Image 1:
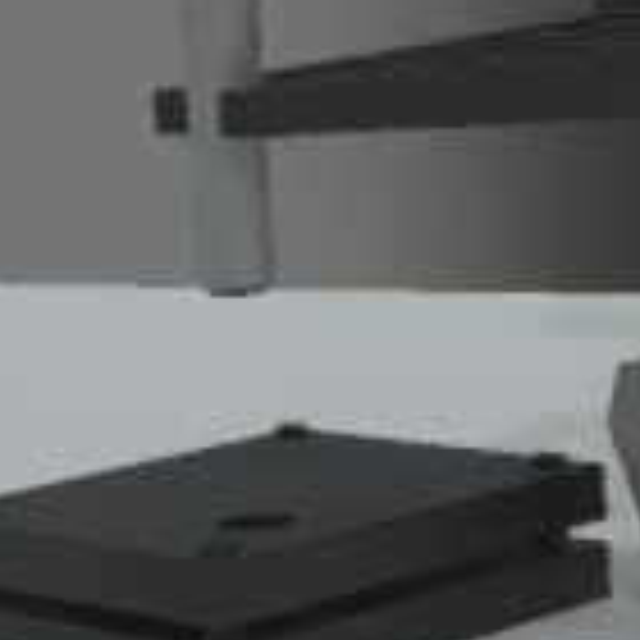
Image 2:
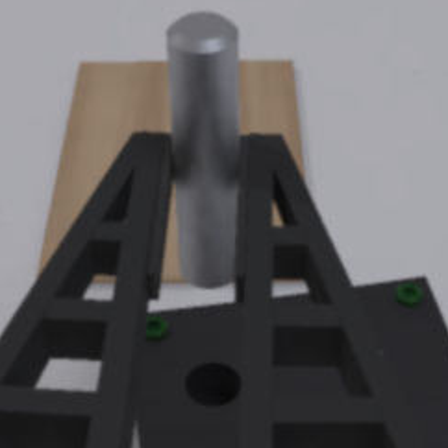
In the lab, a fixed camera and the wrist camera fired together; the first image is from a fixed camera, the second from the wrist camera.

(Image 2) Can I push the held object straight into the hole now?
Yes. It's lined up and straight, so push it straight in.
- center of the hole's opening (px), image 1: [256, 522]
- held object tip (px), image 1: [238, 293]
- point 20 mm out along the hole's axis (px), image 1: [245, 366]
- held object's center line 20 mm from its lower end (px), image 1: [227, 133]
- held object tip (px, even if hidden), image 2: [209, 272]
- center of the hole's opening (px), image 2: [213, 384]
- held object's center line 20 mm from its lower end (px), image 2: [206, 178]
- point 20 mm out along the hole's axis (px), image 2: [210, 312]
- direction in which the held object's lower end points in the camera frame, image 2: [0.00, 0.80, 0.60]
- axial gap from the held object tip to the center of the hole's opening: 29 mm
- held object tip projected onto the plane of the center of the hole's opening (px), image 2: [213, 383]
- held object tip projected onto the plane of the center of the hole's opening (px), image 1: [254, 522]
